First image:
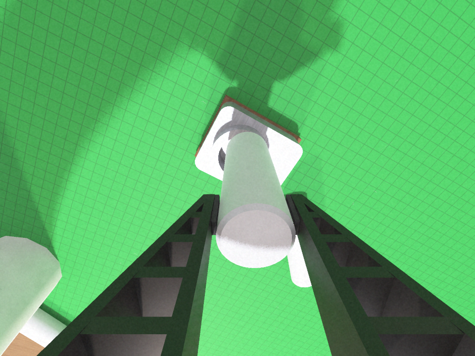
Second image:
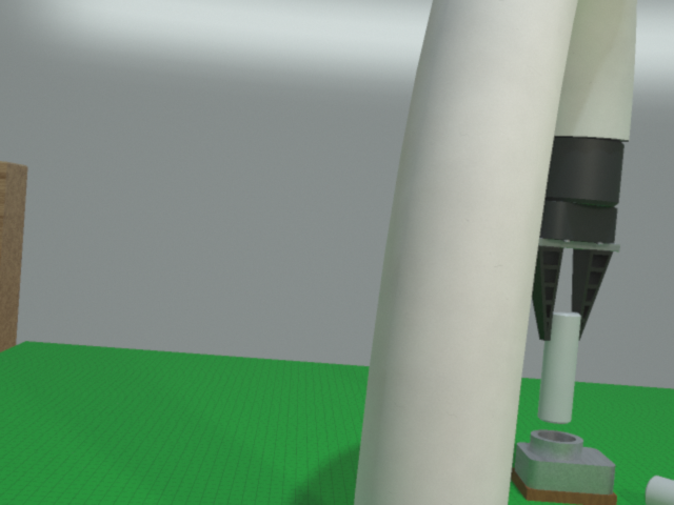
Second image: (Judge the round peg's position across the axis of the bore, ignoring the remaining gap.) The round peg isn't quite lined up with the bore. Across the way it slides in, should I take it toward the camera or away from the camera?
toward
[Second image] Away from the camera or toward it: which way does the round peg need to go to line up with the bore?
toward
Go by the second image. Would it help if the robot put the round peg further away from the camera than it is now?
No
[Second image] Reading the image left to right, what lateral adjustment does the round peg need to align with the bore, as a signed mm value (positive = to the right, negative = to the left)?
+3 mm
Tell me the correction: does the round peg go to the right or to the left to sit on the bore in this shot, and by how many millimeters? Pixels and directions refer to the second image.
To the right, 3 millimeters
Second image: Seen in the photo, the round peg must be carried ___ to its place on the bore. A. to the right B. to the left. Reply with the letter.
A
